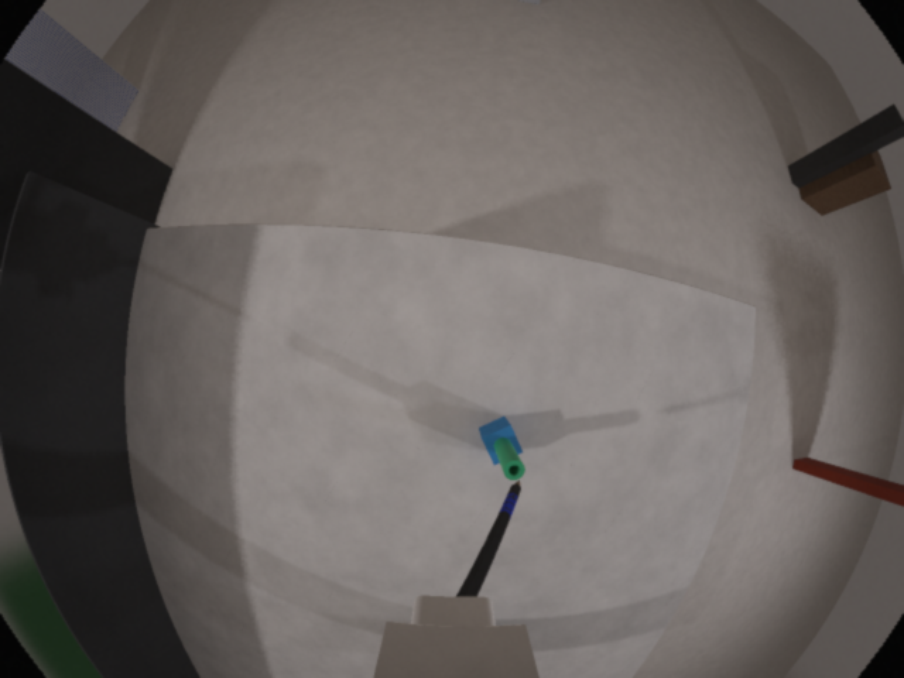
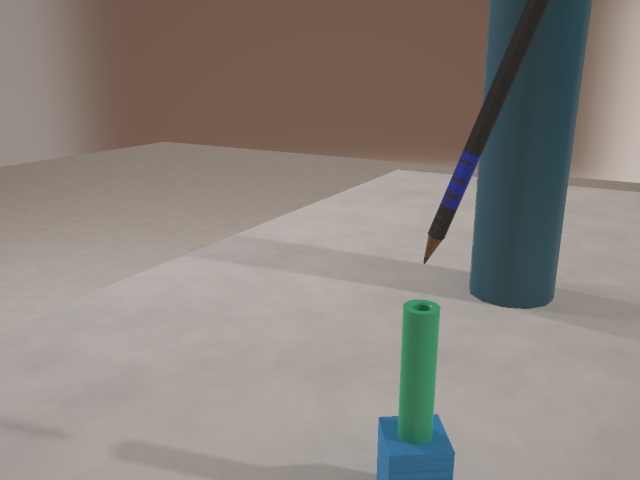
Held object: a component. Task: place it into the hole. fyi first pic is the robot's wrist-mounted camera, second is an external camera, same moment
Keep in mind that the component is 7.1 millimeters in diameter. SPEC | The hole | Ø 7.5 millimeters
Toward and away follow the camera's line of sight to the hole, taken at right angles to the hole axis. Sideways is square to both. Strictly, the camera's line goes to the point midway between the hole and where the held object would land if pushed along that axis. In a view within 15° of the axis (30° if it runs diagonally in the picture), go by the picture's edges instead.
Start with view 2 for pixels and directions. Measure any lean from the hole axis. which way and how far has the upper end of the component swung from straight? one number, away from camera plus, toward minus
-2.6°
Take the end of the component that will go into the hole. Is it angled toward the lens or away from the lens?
Away from the lens
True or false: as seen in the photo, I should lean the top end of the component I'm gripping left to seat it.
True
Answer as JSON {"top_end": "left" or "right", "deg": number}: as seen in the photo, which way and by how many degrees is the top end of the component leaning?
{"top_end": "right", "deg": 18.9}
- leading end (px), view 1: (519, 480)
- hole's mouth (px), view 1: (514, 470)
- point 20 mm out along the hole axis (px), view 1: (519, 481)
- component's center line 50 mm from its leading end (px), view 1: (502, 519)
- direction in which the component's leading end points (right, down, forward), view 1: [0.34, 0.01, 0.94]
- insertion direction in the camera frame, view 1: [0.01, 0.03, 1.00]
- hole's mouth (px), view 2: (421, 306)
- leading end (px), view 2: (424, 263)
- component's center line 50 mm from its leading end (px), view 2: (475, 144)
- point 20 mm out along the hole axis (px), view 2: (424, 259)
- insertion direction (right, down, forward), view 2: [-0.01, 0.96, 0.29]
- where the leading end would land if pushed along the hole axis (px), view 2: (421, 306)
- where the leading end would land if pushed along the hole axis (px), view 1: (514, 470)
